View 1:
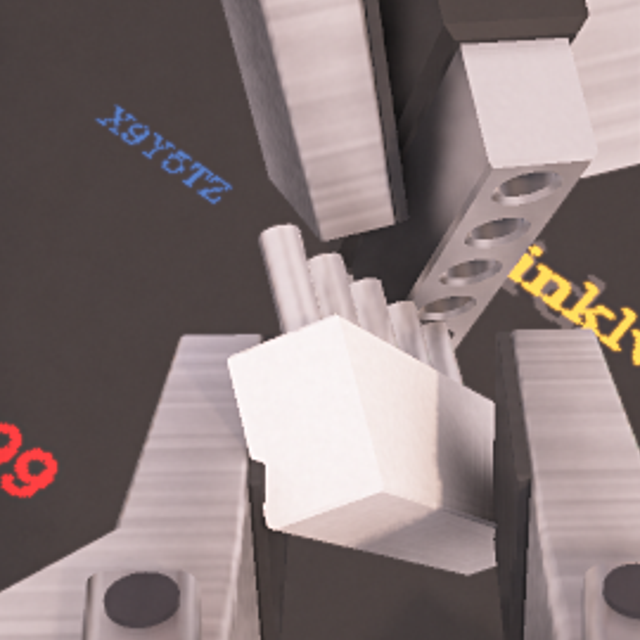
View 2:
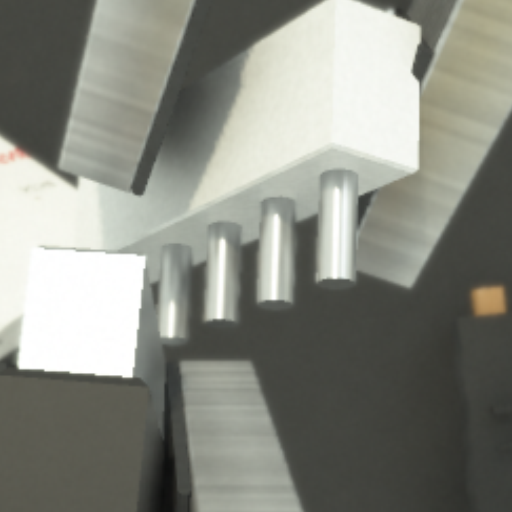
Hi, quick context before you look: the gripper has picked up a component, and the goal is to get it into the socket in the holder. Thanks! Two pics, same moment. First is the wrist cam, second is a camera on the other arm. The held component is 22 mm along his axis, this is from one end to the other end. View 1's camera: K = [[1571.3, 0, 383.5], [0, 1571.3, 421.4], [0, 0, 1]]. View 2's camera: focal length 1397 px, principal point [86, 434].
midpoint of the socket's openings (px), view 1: [470, 272]
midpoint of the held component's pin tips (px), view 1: [362, 286]
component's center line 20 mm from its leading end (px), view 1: [423, 510]
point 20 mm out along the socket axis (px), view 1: [523, 493]
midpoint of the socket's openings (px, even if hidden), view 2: [112, 322]
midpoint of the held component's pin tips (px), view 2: [221, 323]
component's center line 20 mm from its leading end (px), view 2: [229, 118]
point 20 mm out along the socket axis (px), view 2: [134, 121]
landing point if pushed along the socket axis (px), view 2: [220, 328]
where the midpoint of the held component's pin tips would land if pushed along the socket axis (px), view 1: [361, 281]
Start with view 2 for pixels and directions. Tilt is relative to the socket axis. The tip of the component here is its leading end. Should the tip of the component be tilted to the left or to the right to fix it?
The tip should be tilted to the left.
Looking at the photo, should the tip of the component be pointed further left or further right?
It should be pointed further left.
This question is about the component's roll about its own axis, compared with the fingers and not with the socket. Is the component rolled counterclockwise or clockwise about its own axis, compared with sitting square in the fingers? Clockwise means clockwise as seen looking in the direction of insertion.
counterclockwise
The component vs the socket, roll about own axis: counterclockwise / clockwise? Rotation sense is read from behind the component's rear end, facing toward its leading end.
counterclockwise
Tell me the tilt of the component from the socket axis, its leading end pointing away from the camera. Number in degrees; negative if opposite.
1
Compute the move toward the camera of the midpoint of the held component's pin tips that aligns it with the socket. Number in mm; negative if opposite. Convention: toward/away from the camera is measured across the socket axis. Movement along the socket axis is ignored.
-1.4
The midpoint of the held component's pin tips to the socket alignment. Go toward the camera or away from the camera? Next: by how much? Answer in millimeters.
away, 1.4 mm
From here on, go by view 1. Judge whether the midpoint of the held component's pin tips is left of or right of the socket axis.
left
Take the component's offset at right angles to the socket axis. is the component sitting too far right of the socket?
no
